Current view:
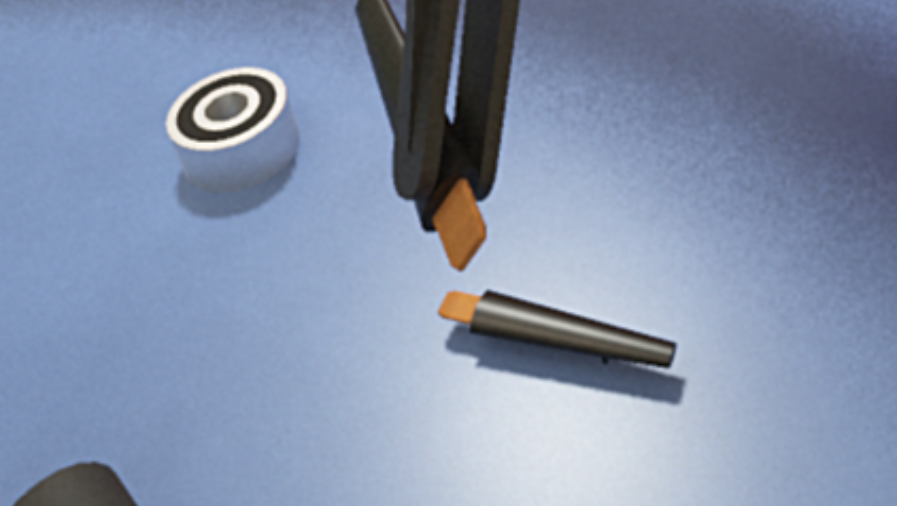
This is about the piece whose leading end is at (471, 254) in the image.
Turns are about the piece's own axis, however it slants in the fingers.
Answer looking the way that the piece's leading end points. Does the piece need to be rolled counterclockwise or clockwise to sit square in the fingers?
Clockwise
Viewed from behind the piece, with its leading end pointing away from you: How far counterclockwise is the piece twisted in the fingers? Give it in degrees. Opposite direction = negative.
13
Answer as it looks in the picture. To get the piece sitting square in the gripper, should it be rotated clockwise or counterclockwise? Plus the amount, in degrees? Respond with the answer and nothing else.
13° counterclockwise
